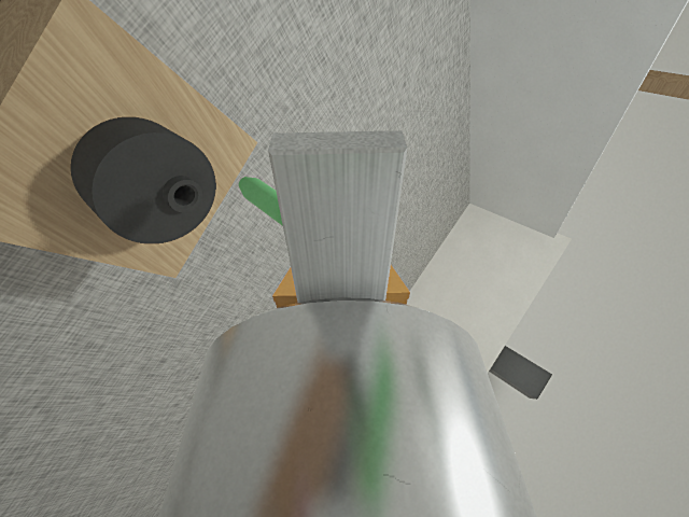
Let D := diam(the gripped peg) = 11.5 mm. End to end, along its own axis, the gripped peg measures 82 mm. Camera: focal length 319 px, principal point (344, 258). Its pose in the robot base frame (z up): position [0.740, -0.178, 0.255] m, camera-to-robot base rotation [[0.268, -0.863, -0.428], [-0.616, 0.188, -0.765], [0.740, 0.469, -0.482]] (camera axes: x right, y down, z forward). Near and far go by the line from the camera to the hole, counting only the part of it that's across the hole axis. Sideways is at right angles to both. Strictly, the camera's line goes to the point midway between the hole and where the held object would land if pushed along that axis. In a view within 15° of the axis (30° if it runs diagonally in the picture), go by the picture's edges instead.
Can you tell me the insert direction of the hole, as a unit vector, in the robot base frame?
[0.00, 0.00, -1.00]
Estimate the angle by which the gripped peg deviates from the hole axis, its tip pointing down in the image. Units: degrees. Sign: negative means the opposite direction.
-3
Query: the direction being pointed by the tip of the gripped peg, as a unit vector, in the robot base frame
[0.04, -0.03, -1.00]
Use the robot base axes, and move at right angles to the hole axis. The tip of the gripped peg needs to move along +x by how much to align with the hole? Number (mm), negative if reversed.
-22.3
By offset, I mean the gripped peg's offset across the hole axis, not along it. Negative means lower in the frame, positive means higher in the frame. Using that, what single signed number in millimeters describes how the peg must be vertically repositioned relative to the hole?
-23.0 mm
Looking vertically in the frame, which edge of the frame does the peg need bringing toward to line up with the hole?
The bottom edge
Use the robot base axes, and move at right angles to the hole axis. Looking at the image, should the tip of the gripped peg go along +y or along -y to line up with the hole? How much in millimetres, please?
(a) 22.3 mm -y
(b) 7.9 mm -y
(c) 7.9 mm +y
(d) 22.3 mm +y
c
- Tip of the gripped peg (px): (244, 183)
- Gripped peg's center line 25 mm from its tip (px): (275, 205)
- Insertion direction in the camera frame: [-0.74, -0.47, 0.48]
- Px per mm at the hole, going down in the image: 1.8
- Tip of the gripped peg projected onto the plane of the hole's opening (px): (202, 157)
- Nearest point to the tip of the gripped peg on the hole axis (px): (225, 226)
